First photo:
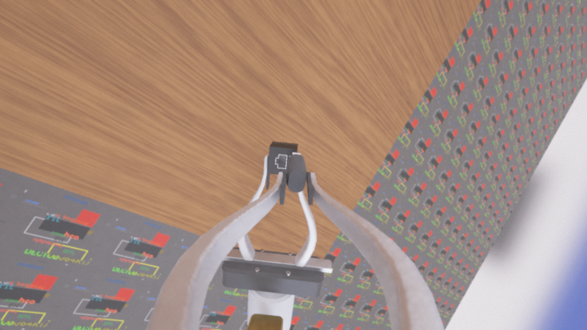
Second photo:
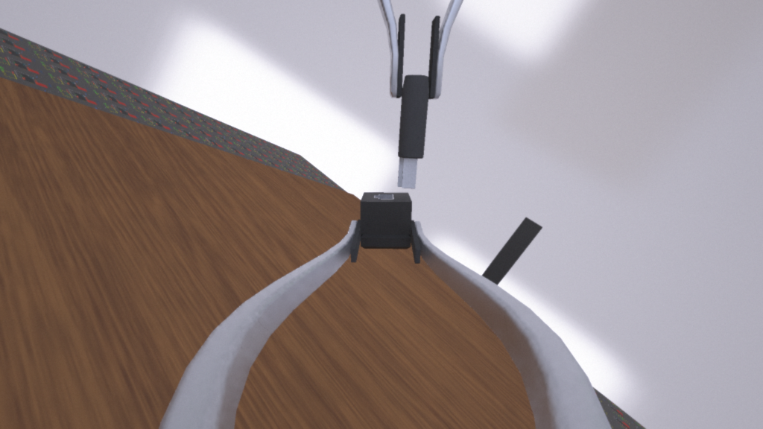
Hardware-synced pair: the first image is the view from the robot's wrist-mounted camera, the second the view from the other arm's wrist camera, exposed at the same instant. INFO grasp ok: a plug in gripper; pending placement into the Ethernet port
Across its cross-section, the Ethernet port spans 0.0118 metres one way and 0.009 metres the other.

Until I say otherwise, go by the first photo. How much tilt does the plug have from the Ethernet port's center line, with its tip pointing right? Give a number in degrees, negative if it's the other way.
-3
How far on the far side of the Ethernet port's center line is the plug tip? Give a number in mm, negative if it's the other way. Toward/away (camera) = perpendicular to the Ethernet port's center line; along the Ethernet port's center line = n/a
-5.7
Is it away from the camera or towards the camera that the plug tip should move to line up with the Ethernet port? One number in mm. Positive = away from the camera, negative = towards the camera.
5.7
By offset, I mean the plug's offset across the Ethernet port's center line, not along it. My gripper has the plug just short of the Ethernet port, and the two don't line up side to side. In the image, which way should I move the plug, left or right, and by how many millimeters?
Left, 10.8 mm
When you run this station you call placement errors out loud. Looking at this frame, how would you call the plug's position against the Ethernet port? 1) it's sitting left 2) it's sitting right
2
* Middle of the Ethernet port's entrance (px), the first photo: [282, 161]
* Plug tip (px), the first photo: [295, 159]
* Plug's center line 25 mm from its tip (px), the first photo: [296, 168]
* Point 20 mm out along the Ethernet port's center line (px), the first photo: [280, 168]
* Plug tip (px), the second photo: [408, 186]
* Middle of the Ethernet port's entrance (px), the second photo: [386, 196]
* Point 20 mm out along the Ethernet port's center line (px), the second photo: [386, 156]
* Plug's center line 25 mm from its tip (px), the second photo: [411, 136]
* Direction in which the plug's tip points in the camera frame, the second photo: [-0.05, 0.97, 0.25]
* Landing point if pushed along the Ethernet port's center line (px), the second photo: [407, 195]
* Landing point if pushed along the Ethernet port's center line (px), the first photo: [295, 158]
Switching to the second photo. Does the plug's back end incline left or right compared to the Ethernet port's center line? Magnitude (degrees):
3° right
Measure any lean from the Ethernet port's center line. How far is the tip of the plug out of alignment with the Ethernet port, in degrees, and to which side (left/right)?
3 degrees, left
